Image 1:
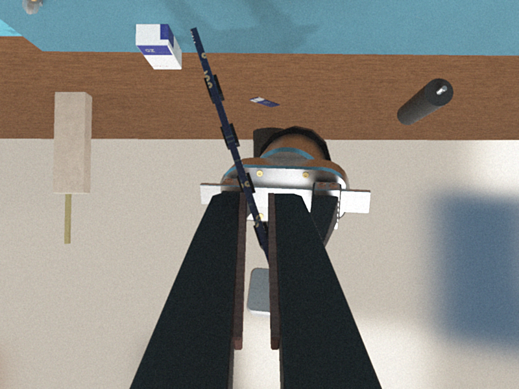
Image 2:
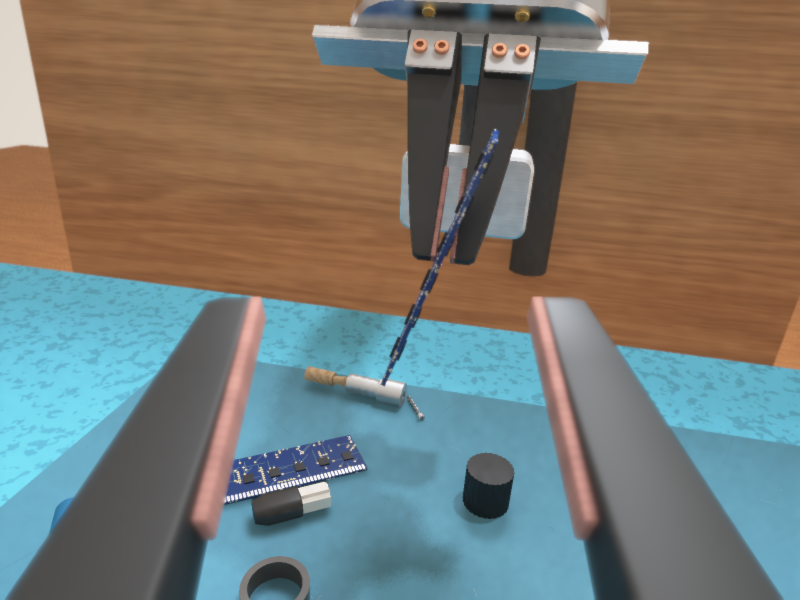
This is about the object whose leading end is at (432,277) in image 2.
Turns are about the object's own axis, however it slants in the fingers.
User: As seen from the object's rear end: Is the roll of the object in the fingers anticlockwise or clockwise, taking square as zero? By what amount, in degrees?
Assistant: anticlockwise, 19°
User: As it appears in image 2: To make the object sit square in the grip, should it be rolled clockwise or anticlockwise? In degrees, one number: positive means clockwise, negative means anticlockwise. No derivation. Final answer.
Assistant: -19
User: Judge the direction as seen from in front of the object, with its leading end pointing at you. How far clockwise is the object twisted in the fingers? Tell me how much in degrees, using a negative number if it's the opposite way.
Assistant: 19
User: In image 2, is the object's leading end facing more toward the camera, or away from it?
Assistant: toward
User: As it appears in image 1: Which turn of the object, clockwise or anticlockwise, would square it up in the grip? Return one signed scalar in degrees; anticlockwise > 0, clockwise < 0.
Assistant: -19
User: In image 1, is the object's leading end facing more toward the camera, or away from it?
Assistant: away
